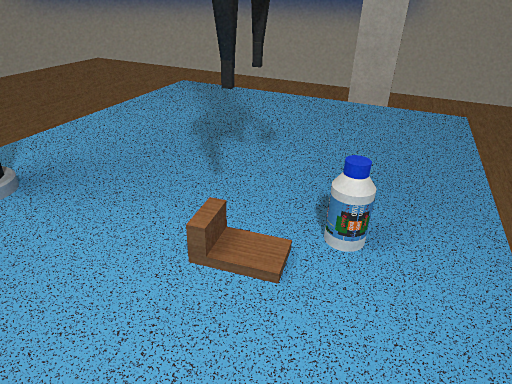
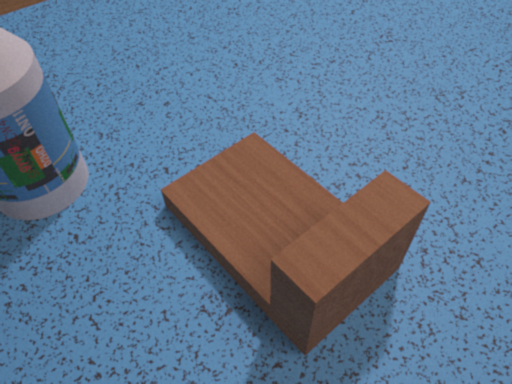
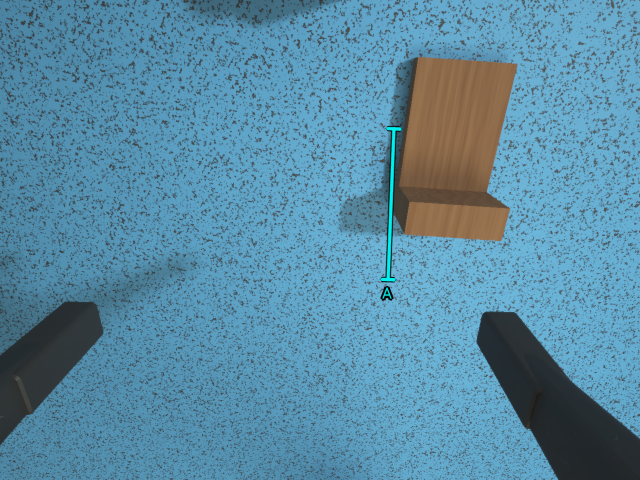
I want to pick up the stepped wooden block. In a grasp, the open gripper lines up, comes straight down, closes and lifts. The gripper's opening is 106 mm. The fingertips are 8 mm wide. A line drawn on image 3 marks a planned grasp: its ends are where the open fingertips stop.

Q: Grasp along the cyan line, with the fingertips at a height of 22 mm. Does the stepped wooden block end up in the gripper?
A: No.
